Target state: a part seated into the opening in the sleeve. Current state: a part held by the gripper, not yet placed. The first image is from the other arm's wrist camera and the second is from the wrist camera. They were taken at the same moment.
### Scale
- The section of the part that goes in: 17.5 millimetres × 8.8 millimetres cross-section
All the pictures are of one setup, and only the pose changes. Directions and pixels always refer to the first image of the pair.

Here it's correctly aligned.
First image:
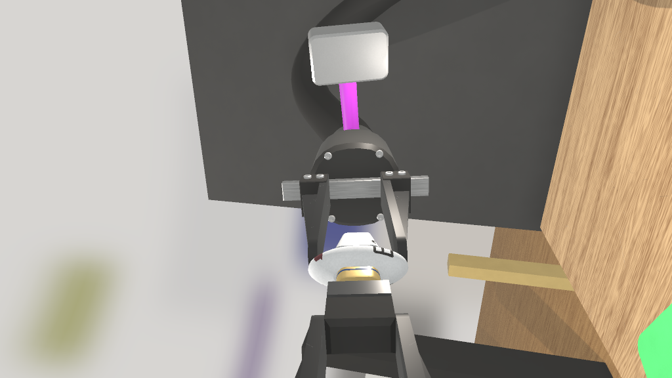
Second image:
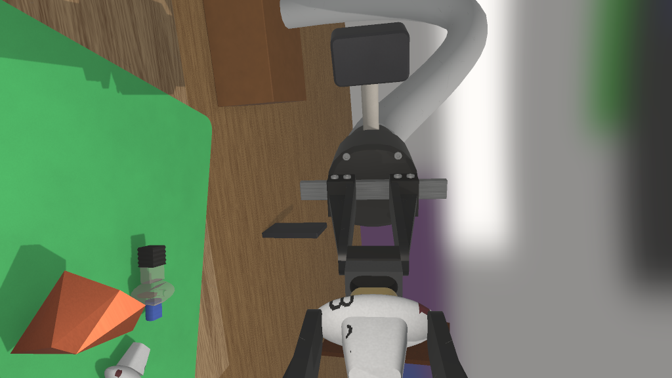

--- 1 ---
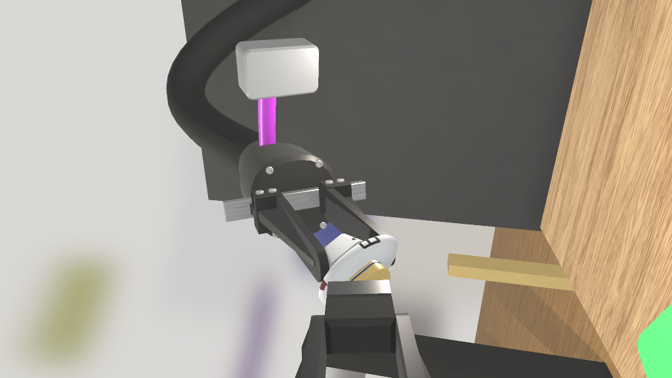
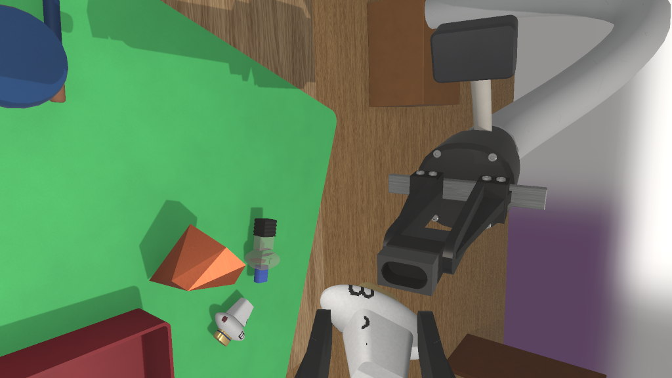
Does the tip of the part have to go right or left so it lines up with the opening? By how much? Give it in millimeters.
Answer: 6 mm left
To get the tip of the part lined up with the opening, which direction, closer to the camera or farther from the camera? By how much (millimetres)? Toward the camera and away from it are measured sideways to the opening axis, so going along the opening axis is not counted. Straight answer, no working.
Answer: 4 mm closer
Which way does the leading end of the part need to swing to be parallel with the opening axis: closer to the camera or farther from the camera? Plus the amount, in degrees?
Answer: 1° farther
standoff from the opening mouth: 14 mm

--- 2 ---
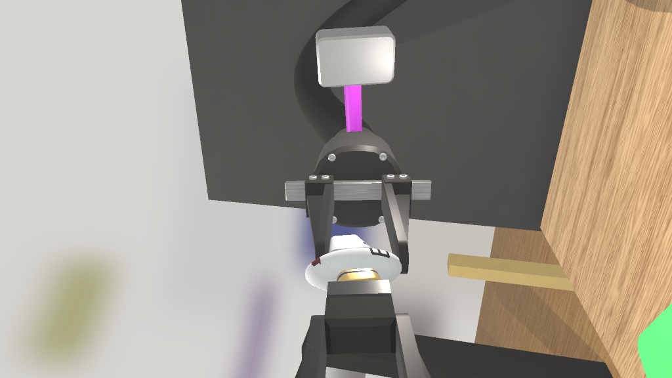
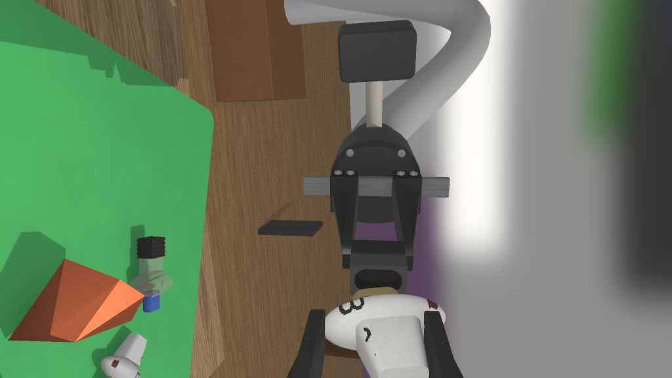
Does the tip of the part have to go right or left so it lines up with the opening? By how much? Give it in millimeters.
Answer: 1 mm left
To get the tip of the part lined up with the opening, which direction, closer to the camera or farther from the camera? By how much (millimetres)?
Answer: 2 mm closer
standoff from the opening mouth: 9 mm

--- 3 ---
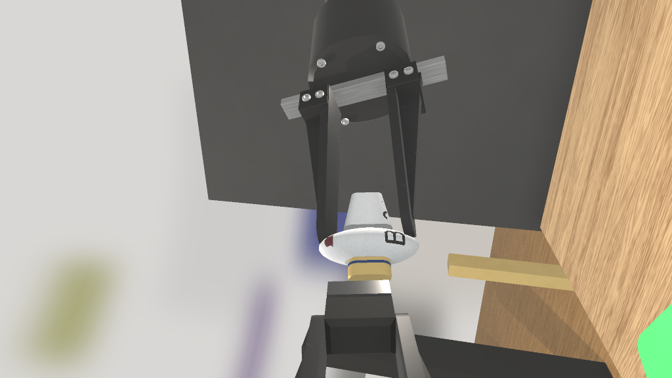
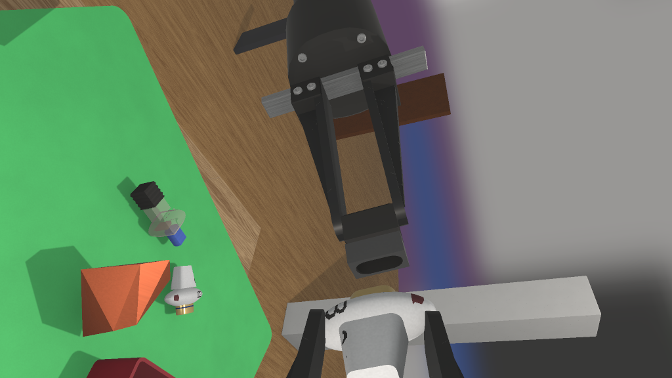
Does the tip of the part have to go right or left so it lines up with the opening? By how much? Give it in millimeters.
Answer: 5 mm left
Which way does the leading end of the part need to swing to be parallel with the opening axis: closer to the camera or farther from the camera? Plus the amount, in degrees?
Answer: 33° closer
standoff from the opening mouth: 12 mm
